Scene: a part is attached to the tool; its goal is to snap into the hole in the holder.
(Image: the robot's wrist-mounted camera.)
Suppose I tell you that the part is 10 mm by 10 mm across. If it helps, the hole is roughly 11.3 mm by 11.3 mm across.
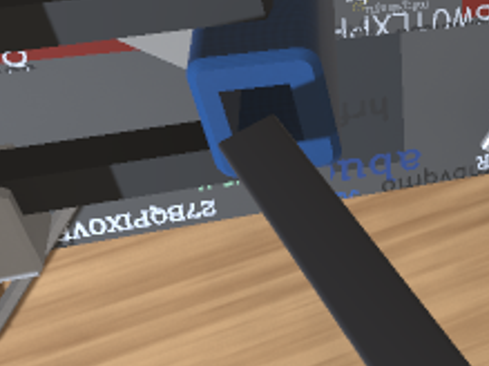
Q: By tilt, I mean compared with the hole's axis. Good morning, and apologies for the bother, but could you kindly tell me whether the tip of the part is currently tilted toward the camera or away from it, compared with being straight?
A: Away
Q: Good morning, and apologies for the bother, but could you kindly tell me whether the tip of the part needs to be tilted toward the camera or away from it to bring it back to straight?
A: Toward
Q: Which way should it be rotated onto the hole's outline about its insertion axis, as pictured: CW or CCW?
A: CW
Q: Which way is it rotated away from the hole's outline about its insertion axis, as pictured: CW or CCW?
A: CCW
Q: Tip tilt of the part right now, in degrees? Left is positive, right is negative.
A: +19°
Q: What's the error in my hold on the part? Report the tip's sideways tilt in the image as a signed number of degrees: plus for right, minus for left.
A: -19°
